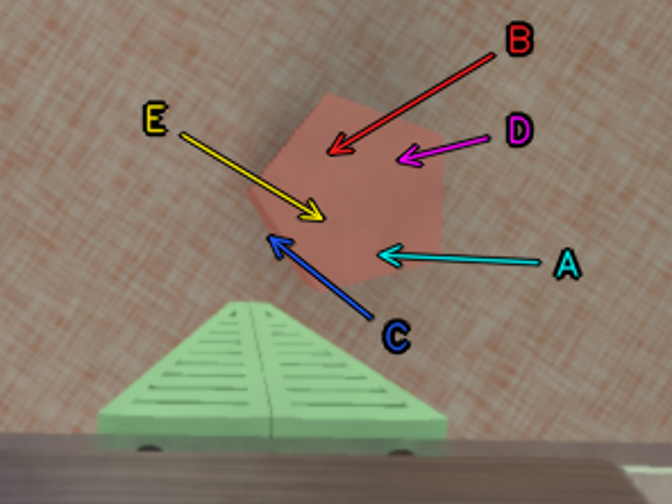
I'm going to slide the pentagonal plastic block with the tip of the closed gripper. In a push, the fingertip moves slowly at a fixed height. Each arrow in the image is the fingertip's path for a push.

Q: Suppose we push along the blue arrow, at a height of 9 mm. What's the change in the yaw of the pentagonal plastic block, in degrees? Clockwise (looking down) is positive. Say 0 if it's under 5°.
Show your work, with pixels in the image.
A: The push goes from (370, 317) to (271, 238).
In the image, it goes mostly left.
The center of mass is at (345, 195). Projected to the push's height, it's at (341, 196).
The push's line passes below the center of mass.
Pushing left, below the center of mass, turns it clockwise.
Answer: 38
